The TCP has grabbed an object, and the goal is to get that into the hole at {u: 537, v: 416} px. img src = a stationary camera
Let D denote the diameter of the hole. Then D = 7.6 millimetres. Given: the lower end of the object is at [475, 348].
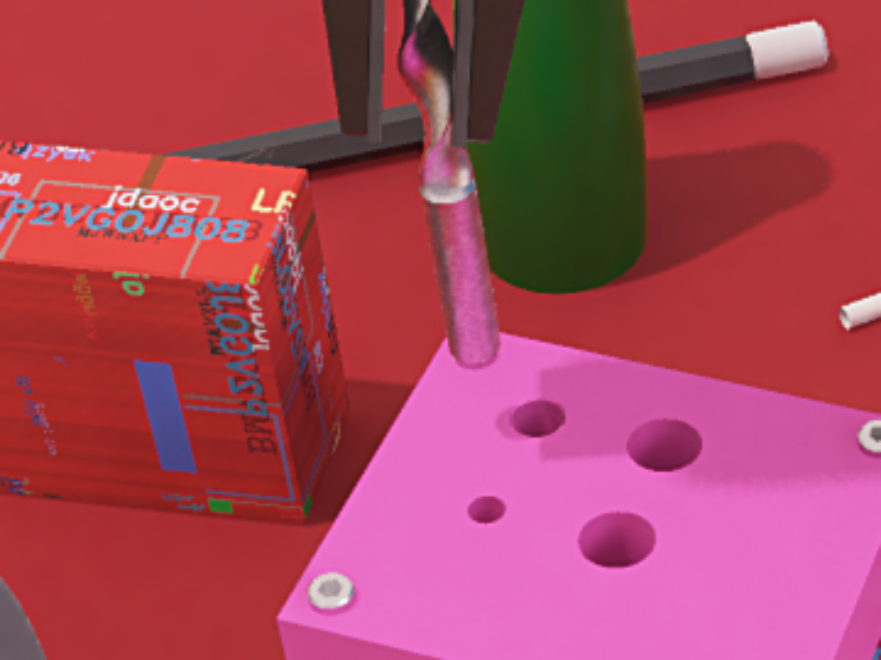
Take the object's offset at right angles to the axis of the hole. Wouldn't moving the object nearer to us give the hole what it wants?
No
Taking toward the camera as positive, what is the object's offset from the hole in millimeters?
0.8 mm
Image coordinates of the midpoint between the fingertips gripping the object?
[417, 104]
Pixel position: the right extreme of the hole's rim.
[564, 413]
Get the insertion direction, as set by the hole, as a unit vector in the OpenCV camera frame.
[0.01, 0.68, 0.73]
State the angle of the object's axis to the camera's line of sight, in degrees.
48
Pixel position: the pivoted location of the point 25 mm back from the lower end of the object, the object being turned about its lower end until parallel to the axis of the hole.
[457, 207]
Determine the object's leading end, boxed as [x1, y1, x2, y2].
[454, 335, 496, 363]
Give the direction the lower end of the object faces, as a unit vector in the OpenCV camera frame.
[0.04, 0.68, 0.73]
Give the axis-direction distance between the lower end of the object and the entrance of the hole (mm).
14.9
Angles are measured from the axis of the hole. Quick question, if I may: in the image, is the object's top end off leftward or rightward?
It is off 2° leftward.
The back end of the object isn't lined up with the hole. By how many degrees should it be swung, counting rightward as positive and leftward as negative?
+2°
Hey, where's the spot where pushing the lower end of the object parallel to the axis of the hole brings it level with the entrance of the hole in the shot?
[485, 426]
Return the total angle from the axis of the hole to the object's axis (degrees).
2
